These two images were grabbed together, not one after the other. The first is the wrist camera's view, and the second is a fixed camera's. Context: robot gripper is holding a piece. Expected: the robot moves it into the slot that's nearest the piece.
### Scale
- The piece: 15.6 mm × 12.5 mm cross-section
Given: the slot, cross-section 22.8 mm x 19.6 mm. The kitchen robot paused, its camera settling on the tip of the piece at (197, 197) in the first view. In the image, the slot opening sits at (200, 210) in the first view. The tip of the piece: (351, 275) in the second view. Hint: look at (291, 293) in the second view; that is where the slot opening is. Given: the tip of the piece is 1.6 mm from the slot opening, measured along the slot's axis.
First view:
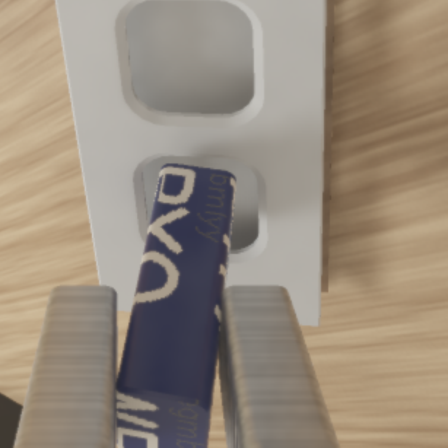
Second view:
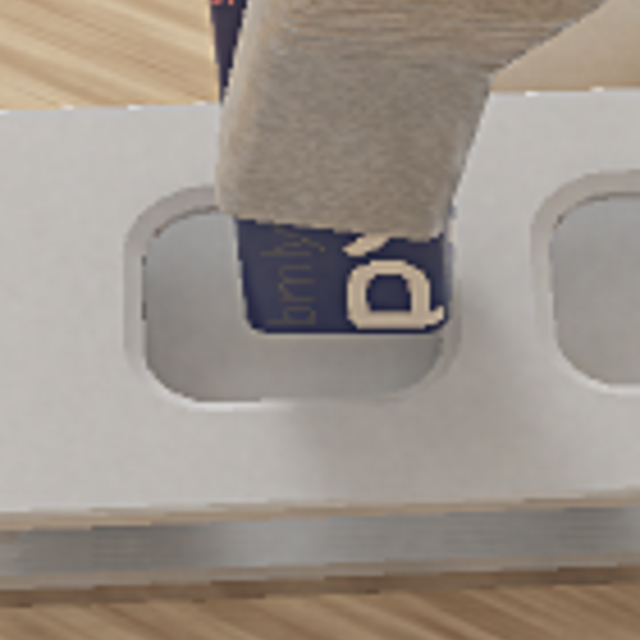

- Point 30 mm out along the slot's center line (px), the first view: (181, 370)
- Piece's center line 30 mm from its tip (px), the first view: (170, 365)
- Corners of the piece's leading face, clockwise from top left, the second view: (260, 219), (450, 219), (444, 333), (249, 332)
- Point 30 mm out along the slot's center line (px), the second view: (282, 26)
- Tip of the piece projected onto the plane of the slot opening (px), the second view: (351, 289)
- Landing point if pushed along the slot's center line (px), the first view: (198, 190)
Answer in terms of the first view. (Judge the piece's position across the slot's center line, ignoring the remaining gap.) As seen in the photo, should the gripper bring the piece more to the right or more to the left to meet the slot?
It should bring it more to the right.
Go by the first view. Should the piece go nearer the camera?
No
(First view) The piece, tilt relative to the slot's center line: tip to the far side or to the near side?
Near side
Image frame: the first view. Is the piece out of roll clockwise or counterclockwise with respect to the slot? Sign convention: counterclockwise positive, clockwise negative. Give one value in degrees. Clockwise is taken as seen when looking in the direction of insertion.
-5
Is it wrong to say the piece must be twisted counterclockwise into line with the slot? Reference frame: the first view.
No
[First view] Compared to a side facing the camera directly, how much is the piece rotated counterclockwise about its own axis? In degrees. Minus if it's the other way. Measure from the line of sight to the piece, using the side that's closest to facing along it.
4
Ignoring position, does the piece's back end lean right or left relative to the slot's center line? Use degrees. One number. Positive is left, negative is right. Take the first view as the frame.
1
